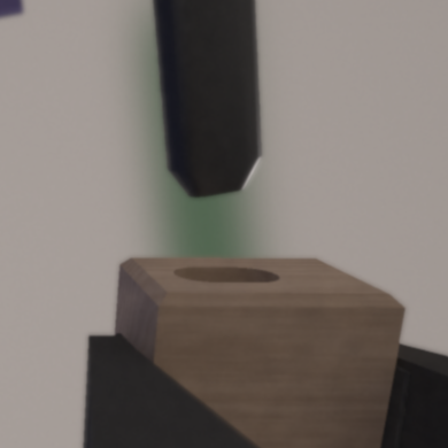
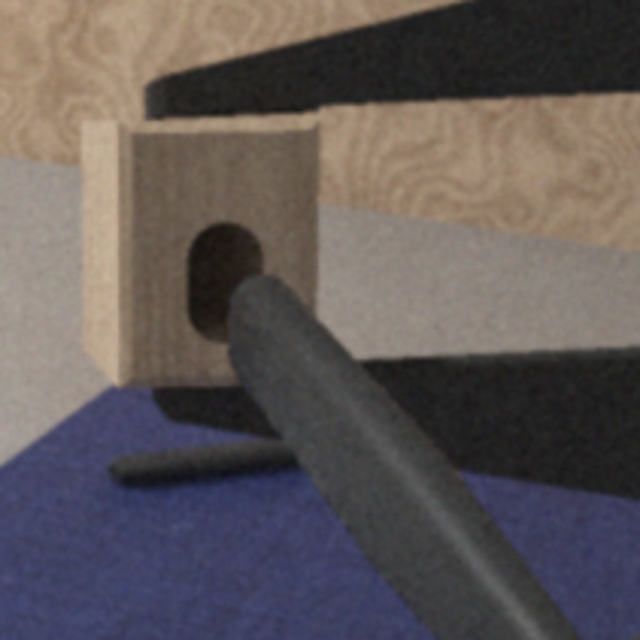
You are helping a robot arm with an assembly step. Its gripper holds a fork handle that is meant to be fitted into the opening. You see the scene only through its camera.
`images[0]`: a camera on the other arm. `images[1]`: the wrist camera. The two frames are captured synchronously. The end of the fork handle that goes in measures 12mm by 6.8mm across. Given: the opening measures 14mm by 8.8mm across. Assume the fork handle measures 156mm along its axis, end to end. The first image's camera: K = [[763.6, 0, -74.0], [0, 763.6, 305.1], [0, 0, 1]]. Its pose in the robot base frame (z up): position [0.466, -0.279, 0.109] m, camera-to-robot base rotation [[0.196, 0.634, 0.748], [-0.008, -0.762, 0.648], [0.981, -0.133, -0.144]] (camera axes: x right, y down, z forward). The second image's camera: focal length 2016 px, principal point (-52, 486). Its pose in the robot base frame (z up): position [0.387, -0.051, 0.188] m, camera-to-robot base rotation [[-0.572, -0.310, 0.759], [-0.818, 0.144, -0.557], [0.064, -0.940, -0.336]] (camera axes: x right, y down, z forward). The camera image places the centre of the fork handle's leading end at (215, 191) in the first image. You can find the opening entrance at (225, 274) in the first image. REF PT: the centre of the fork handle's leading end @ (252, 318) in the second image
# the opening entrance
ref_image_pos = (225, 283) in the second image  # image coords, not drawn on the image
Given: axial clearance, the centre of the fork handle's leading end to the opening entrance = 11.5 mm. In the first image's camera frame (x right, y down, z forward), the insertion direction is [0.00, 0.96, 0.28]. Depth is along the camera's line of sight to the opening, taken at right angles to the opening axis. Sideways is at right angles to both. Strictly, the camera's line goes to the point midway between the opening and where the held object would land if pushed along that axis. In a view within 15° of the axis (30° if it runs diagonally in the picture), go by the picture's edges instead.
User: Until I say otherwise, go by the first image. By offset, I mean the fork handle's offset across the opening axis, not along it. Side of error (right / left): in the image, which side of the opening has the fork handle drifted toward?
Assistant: Left
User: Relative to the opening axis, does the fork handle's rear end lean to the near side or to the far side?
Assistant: near side
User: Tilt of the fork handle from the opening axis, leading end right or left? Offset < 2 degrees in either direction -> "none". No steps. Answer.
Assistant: right
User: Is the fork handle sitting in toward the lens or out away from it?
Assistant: in
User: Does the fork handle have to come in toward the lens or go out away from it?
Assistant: out
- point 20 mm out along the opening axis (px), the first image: (242, 125)
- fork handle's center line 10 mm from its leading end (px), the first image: (210, 115)
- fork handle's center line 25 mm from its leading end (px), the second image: (309, 388)
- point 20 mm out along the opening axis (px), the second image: (257, 298)
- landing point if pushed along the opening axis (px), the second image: (234, 308)
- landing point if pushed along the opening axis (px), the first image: (206, 276)
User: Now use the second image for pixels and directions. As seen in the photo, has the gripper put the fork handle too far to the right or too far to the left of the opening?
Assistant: It has put it too far to the right.
